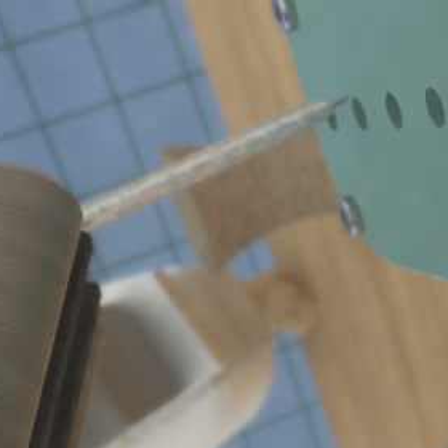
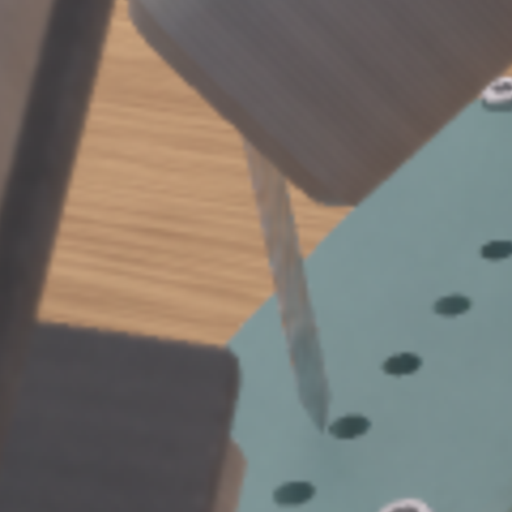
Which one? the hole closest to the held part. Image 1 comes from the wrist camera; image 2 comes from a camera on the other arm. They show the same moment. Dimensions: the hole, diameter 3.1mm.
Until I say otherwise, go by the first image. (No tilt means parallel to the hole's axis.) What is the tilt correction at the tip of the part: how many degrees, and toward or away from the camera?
8° away from the camera

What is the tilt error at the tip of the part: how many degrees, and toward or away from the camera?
8° toward the camera

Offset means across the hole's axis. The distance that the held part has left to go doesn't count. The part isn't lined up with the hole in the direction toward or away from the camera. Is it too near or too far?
Too far

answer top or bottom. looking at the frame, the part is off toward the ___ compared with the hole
top

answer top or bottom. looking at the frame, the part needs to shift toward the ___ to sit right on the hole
bottom

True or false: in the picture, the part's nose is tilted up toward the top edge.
True

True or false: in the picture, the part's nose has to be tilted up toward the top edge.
False
